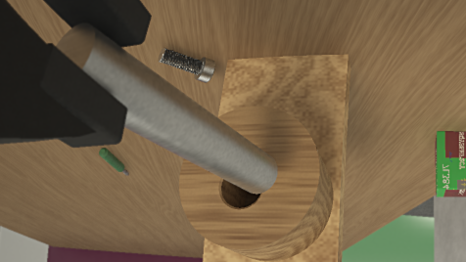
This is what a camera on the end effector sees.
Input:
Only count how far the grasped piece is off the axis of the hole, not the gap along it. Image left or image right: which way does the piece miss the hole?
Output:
Image right
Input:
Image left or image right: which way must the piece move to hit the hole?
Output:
Image left
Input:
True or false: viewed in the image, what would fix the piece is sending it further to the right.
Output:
False
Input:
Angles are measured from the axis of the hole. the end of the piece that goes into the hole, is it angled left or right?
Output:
right
